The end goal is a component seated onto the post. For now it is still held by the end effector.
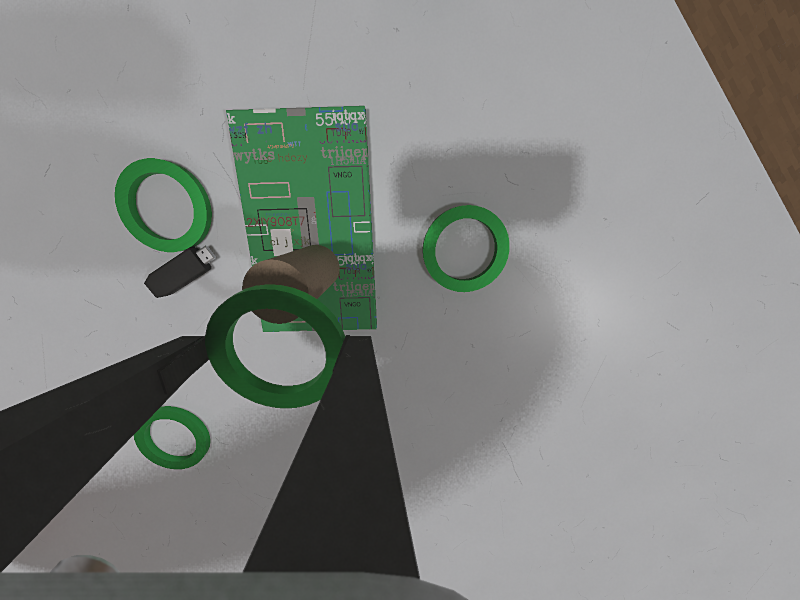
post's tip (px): [275, 292]
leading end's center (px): [281, 346]
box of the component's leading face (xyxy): [214, 284, 347, 399]
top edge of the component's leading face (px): [270, 284]
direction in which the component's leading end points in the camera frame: [0.00, -0.37, 0.93]
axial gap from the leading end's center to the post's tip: 7.4 mm
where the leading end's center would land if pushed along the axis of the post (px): [288, 338]
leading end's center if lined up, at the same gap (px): [266, 298]
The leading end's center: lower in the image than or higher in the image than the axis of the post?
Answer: lower
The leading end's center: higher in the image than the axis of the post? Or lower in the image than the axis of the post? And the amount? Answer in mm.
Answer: lower, 18.0 mm
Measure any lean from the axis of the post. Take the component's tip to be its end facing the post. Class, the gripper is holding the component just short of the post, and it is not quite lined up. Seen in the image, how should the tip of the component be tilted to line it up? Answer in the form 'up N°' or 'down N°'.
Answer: down 6°
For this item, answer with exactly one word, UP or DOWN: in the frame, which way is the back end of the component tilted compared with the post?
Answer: DOWN
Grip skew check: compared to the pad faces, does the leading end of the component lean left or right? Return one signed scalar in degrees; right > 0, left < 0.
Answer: 0
